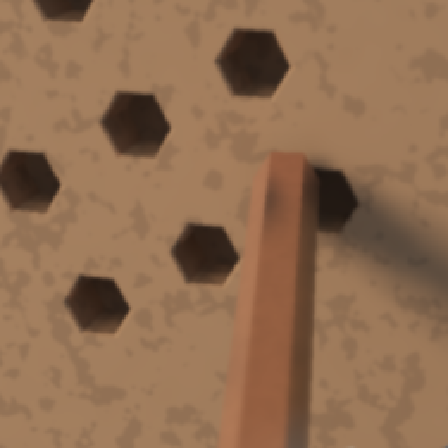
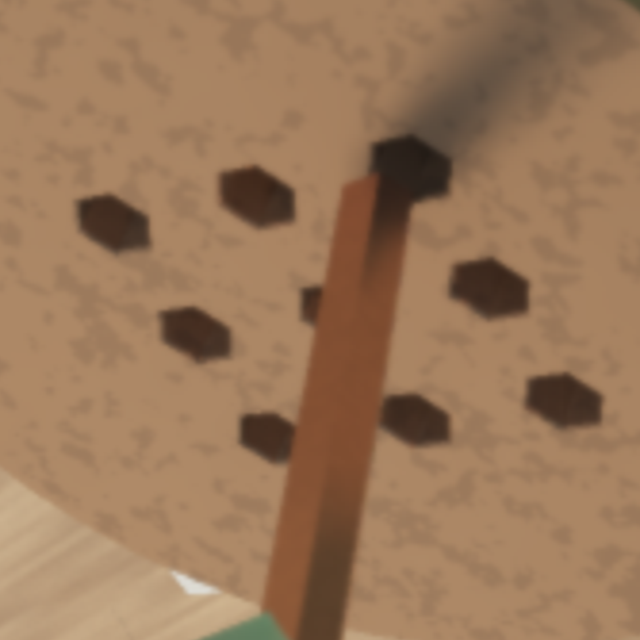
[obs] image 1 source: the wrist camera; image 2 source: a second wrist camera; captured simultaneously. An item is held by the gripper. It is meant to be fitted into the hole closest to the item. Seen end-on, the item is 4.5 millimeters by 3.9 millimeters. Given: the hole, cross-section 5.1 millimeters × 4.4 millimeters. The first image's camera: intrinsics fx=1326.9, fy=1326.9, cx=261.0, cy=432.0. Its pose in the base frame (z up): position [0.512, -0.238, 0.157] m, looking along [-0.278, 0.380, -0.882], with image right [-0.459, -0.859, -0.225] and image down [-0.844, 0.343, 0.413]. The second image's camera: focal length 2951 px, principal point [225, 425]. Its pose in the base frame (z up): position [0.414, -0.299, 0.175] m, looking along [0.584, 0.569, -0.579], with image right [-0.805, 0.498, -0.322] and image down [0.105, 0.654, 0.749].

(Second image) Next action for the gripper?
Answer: Tilt the item's tail end 7.6° to the left and 12.5° away from the viewer, pivoting on its leading end. Shift the item 1.0 mm to the right and 2.8 mm toward the viewer. Then slide it straight in.
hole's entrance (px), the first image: [322, 201]
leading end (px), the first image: [286, 177]
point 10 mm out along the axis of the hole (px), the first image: [292, 242]
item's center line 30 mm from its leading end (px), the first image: [264, 431]
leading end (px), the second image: [377, 201]
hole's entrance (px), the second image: [411, 169]
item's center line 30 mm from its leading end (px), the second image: [310, 581]
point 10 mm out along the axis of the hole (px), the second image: [356, 302]
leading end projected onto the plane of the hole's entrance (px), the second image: [381, 193]
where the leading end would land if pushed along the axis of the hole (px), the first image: [288, 174]
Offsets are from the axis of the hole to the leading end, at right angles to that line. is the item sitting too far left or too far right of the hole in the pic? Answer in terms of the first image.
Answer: too far left
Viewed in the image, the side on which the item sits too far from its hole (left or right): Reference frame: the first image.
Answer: Left
